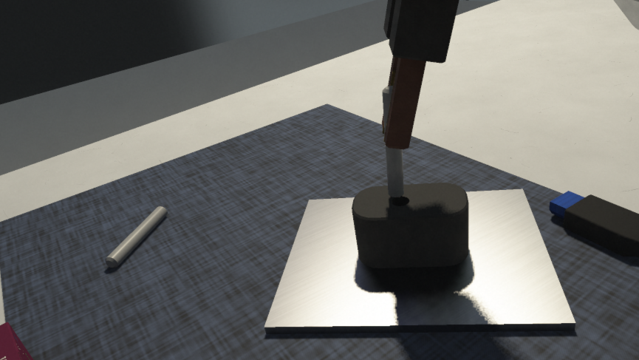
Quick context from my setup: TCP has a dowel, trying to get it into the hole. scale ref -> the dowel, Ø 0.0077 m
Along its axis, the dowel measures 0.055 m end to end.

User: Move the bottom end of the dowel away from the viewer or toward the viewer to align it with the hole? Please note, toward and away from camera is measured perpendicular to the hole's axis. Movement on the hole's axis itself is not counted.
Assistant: Toward
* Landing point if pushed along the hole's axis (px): (396, 197)
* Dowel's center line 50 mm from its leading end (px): (391, 97)
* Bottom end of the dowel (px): (396, 195)
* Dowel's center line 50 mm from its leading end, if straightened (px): (387, 98)
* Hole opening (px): (400, 201)
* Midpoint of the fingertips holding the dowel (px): (393, 138)
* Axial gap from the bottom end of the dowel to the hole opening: 1.2 mm
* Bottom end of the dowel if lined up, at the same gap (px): (400, 199)
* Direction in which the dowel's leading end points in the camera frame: [0.08, 0.86, 0.50]
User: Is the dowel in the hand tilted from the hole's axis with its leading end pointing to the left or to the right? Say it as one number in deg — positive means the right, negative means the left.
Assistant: -2
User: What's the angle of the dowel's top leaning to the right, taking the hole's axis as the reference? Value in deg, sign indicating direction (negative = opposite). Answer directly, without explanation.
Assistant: 2
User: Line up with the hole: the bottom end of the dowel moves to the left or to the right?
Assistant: Right
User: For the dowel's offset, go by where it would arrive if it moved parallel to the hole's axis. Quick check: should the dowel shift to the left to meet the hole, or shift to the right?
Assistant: It should shift to the right.
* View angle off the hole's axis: 58°
